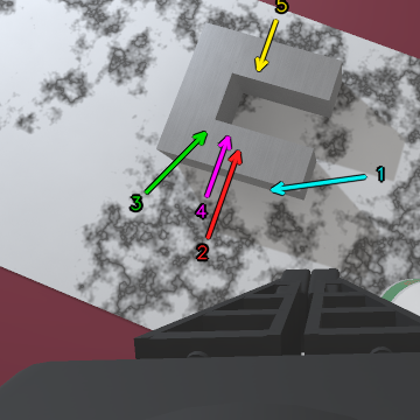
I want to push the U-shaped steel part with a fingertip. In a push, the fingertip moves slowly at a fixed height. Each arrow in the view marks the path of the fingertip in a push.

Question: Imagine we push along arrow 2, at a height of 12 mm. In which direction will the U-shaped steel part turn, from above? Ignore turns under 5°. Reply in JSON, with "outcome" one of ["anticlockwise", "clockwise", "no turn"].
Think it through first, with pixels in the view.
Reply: The push goes from [208, 237] to [238, 152].
In the view, it goes mostly up.
The center of mass is at [248, 111].
The push's line passes through the center of mass.
Pushing up, through the center of mass, slides it with almost no turn.
Answer: {"outcome": "no turn"}
